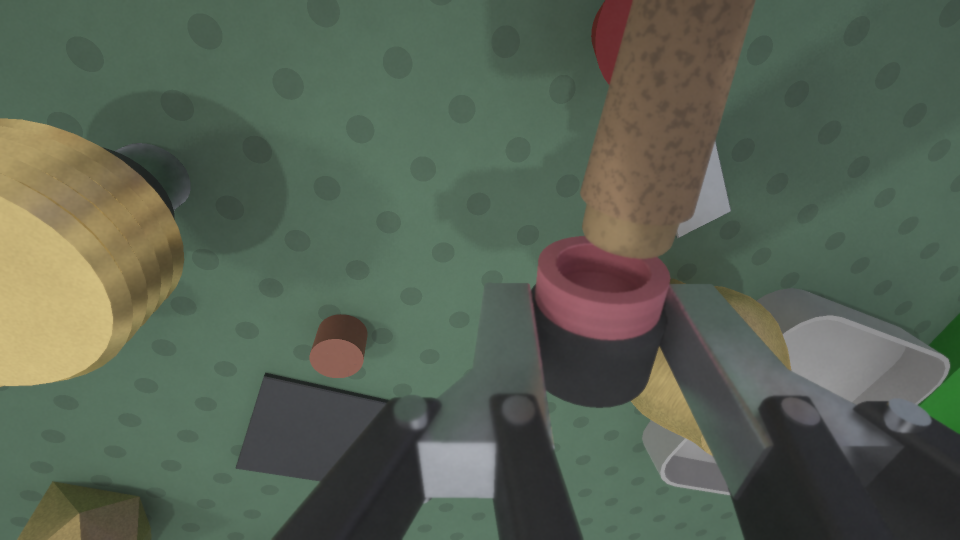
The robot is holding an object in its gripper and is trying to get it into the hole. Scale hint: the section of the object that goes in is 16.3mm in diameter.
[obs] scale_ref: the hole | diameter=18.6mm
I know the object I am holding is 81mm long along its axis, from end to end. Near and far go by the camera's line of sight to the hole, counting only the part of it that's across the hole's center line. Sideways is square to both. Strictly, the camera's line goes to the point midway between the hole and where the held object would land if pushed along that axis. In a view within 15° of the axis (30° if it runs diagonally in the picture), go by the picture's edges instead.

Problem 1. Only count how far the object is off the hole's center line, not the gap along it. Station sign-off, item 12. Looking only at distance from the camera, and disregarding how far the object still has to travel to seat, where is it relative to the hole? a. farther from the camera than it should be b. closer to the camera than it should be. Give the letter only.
b

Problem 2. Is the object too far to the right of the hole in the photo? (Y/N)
Y

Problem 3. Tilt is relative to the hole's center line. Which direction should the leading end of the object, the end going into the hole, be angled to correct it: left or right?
right
